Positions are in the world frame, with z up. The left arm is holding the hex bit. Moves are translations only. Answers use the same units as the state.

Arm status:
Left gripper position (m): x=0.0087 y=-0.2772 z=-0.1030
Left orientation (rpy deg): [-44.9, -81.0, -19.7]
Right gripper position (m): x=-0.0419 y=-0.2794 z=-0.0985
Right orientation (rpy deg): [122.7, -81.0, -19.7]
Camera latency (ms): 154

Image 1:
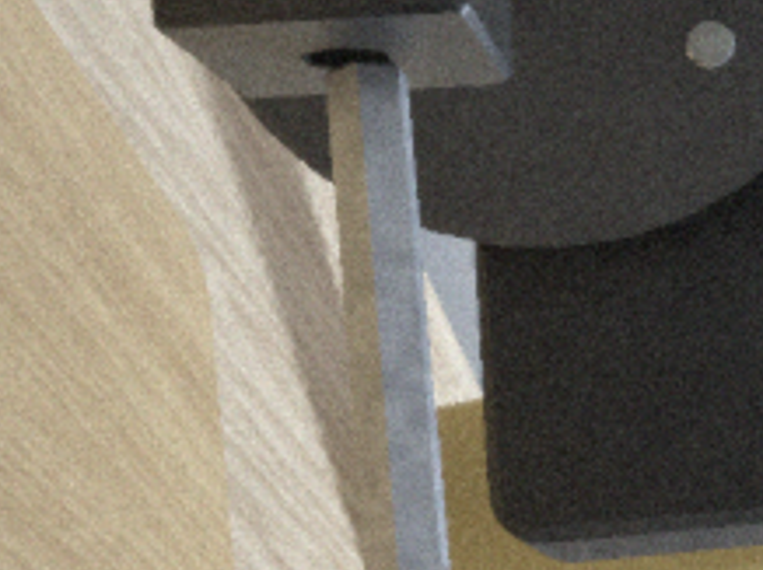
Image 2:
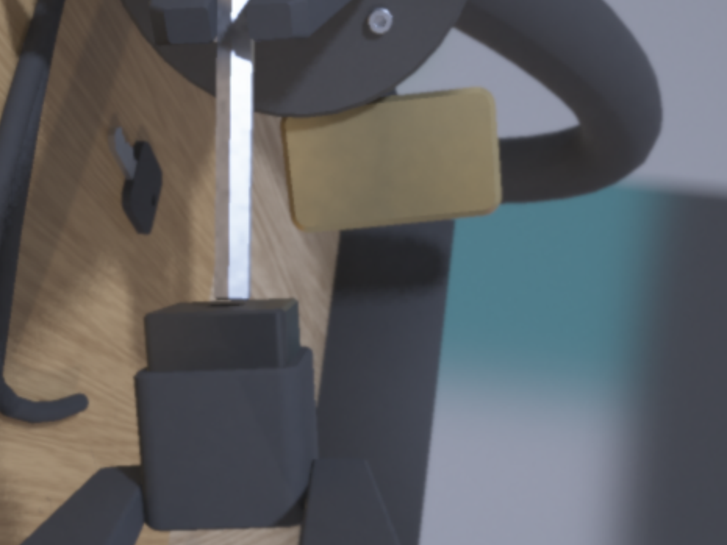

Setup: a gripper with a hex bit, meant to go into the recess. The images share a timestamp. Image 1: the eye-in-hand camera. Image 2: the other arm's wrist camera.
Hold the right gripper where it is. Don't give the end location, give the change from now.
x=0.0000 y=0.0000 z=0.0000

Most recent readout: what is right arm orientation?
[122.7, -81.0, -19.7]
